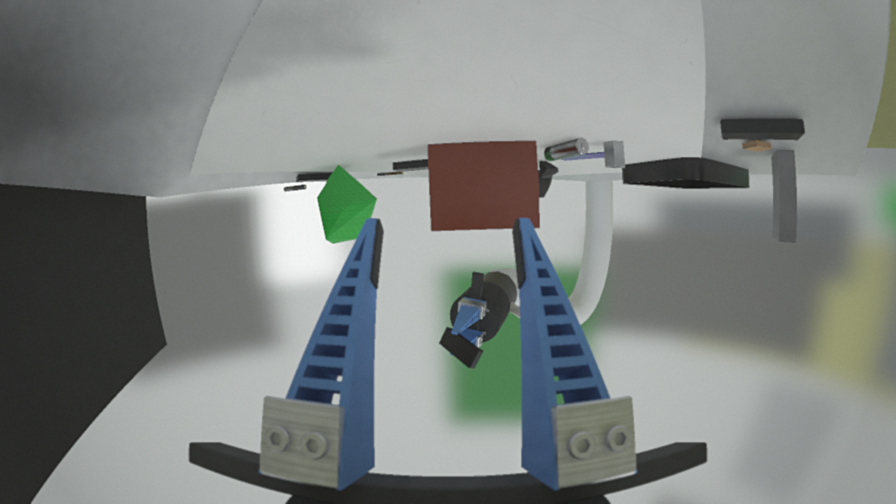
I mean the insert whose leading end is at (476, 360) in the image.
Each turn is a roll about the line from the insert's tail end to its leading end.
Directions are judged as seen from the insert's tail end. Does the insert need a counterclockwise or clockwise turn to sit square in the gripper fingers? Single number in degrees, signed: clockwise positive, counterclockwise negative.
26
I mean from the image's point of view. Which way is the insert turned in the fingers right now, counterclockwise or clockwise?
clockwise
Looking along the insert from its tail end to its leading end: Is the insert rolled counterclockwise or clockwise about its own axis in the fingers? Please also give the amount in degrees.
counterclockwise, 26 degrees
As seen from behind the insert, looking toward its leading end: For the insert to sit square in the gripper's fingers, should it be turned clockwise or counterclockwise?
clockwise
